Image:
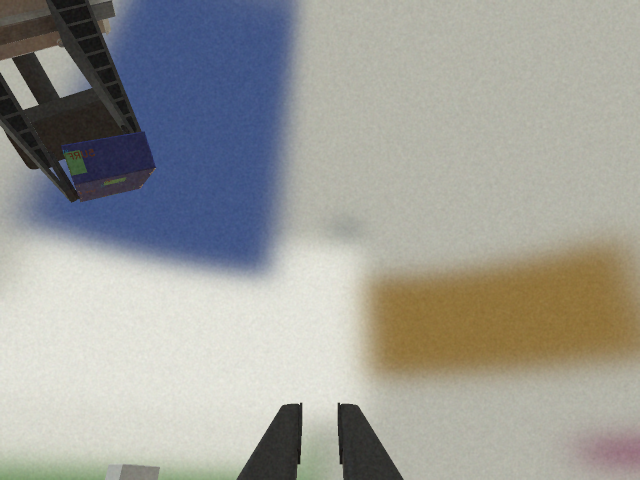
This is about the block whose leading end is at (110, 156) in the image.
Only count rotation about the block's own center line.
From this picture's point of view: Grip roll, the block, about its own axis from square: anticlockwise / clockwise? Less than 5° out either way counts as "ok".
Clockwise
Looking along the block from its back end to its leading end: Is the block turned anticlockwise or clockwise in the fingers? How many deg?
11° anticlockwise
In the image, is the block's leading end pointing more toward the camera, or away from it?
Toward
